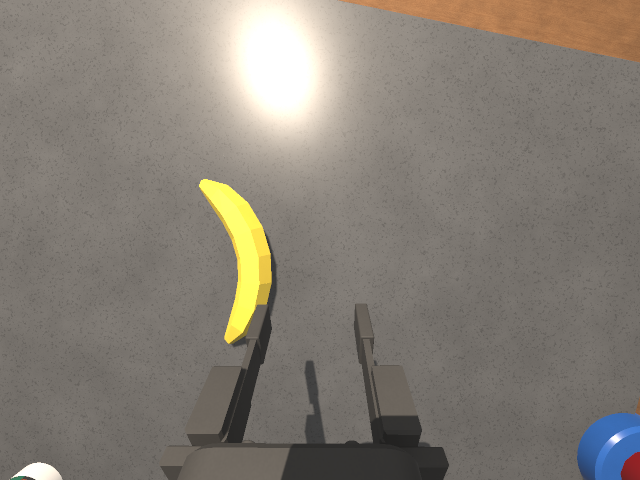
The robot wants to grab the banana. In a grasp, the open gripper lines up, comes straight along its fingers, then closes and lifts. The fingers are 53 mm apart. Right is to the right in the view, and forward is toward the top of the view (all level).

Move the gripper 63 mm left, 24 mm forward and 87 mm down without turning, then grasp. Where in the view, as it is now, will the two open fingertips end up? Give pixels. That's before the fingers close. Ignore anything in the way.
[226, 262] and [279, 261]

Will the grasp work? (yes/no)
yes
